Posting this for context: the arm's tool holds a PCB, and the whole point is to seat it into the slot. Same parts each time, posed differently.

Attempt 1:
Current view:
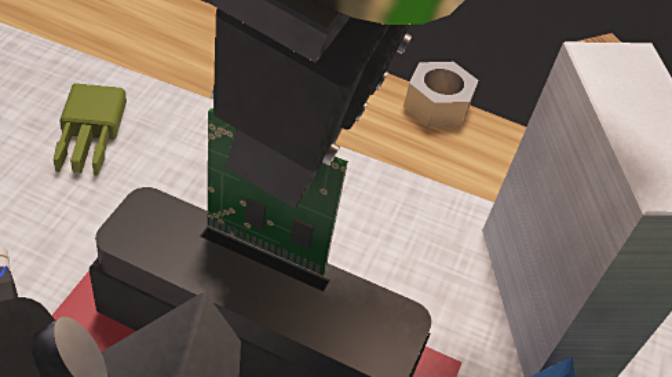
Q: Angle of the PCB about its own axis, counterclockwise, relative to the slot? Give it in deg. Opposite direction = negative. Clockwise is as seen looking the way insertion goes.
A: 0
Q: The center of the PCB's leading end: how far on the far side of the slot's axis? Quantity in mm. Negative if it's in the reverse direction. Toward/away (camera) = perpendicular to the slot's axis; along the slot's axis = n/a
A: 0.0
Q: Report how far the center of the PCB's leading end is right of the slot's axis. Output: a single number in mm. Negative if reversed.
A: 0.1
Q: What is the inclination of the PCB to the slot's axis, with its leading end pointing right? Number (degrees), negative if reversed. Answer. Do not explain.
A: 0
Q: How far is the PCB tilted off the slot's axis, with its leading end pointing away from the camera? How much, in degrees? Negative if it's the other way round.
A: 0
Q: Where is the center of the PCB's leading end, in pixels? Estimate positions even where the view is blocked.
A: [264, 248]
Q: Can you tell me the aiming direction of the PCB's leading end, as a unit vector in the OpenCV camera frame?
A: [-0.04, 0.64, 0.77]
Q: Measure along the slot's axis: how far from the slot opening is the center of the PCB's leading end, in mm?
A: 4.5 mm

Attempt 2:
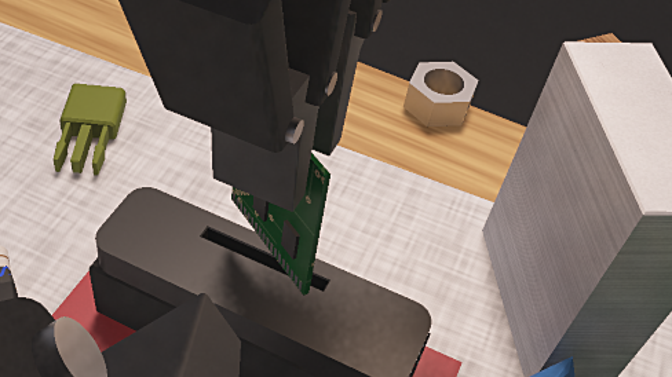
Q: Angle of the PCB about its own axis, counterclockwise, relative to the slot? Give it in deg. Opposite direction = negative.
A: -32
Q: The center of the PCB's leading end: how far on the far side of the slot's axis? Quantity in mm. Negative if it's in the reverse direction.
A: -8.0
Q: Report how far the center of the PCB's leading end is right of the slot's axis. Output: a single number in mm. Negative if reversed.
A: 0.9
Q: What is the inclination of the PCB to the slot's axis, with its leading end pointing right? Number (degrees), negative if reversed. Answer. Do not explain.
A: 0
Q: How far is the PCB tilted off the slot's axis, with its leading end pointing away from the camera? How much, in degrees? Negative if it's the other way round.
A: 0
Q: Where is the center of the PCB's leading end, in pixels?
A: [268, 244]
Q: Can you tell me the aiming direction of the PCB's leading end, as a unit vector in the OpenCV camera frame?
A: [-0.04, 0.64, 0.77]
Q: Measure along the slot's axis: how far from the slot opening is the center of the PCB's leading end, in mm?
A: 16.3 mm

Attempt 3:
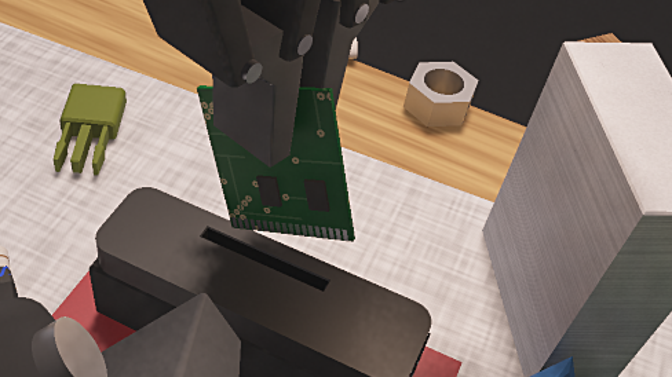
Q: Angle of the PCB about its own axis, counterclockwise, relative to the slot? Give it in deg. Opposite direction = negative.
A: 2
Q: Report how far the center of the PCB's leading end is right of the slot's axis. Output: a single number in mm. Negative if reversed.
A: 7.0
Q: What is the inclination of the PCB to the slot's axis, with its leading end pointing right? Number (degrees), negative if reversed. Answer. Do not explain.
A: 16
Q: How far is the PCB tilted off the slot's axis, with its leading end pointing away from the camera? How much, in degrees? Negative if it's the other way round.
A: -15
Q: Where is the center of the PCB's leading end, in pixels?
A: [291, 233]
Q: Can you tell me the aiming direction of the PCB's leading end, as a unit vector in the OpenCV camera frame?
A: [0.21, 0.81, 0.54]
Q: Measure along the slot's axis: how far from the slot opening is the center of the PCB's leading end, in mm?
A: 12.1 mm

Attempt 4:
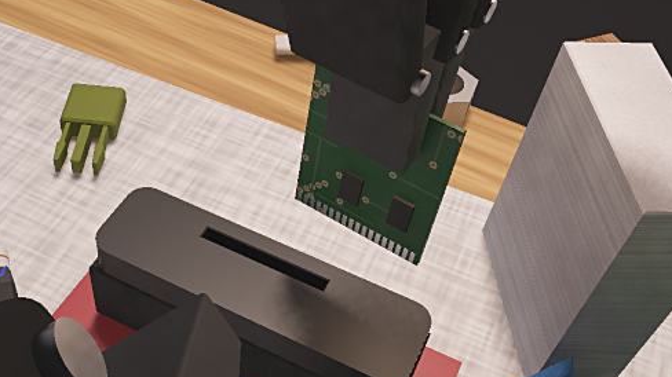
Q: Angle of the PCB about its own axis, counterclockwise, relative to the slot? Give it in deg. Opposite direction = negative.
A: -8
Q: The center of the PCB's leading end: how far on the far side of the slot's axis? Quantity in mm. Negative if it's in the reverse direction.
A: -3.9
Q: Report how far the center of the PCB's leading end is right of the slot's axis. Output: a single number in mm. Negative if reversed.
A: 23.5
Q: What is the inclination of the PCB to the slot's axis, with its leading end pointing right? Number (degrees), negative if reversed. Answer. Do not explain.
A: -1
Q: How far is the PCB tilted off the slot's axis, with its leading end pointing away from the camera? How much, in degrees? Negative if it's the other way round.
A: -2
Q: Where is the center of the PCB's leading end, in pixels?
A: [355, 230]
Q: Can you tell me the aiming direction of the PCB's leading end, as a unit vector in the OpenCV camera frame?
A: [-0.06, 0.67, 0.74]
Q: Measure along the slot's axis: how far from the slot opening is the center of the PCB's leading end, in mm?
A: 23.5 mm

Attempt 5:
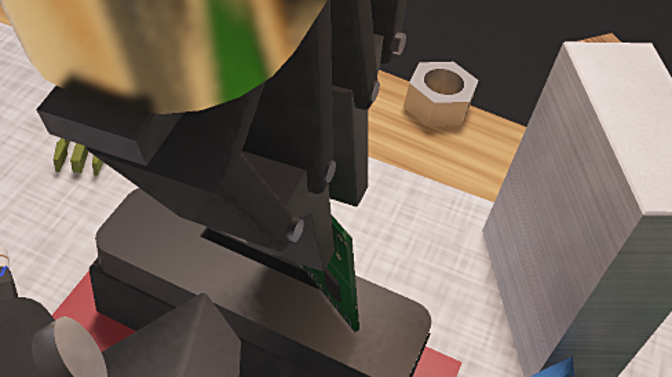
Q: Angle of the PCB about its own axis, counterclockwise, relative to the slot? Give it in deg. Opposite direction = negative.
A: -32
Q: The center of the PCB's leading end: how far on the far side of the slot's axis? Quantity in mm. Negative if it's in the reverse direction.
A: -7.8
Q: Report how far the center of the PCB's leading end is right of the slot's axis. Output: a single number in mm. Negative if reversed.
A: 16.4
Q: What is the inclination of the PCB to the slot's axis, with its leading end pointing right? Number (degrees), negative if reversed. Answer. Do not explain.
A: 11
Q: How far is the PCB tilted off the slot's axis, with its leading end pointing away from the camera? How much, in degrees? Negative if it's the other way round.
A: 7
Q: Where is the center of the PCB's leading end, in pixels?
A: [318, 282]
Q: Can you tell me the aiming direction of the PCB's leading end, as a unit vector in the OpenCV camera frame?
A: [0.16, 0.56, 0.81]
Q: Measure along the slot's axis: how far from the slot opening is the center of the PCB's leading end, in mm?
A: 2.4 mm

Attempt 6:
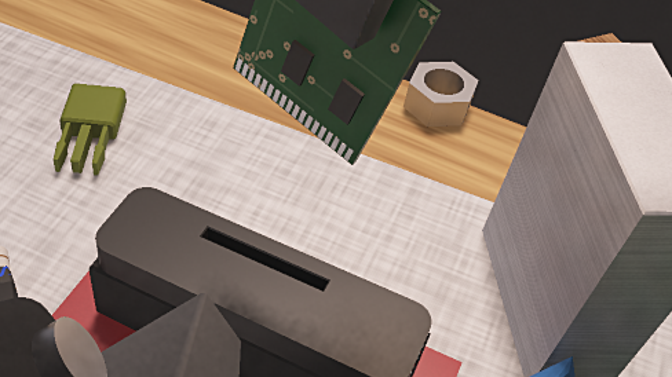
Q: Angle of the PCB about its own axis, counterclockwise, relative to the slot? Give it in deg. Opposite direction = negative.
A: -13
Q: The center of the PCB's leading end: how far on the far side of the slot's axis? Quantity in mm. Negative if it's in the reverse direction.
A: -1.4
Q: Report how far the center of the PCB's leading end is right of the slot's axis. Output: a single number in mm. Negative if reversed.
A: 3.4
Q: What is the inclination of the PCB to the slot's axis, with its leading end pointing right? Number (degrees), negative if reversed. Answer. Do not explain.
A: -12
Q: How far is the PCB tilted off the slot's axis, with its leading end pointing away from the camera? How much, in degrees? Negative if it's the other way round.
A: 3
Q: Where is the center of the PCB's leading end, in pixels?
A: [292, 114]
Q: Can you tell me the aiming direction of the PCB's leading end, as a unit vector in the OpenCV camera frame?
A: [-0.24, 0.56, 0.79]
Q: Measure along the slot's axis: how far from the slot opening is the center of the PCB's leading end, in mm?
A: 57.5 mm

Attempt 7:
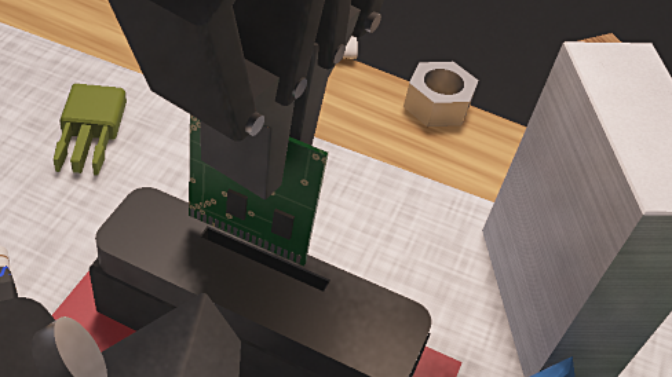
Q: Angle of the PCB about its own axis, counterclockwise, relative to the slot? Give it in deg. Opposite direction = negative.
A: 1
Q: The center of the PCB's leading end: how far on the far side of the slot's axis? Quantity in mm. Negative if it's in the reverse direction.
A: 2.6
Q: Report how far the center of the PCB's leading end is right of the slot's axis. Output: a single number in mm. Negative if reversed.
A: -5.5
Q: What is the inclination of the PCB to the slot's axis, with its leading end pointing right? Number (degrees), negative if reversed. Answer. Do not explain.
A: -1
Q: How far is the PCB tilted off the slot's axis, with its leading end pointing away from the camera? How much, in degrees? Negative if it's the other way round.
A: 0
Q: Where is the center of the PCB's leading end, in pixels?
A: [246, 239]
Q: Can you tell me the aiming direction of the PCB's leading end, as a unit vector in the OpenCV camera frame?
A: [-0.06, 0.63, 0.78]
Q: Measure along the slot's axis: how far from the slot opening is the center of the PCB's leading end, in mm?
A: 4.8 mm

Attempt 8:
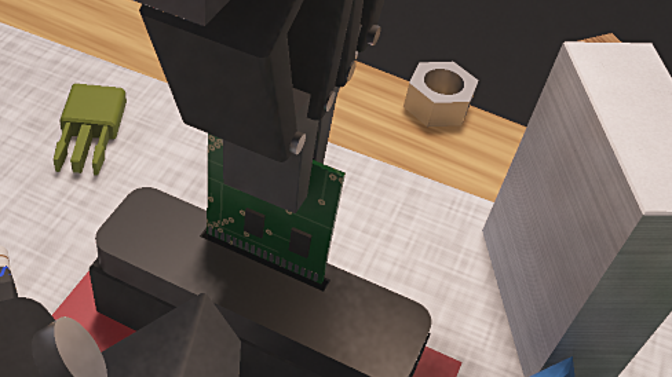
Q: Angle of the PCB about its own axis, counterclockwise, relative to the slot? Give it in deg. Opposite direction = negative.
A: 0
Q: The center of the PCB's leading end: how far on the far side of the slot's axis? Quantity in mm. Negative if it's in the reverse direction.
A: 0.0
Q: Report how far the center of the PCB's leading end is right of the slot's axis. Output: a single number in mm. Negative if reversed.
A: 0.0
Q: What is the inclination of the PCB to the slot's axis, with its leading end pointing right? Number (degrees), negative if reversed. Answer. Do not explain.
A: 0
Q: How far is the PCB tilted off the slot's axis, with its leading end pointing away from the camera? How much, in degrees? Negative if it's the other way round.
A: 0
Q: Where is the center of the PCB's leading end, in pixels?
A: [263, 256]
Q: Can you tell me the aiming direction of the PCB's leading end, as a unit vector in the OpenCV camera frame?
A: [-0.04, 0.64, 0.77]
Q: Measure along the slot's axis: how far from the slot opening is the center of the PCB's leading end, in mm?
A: 0.5 mm
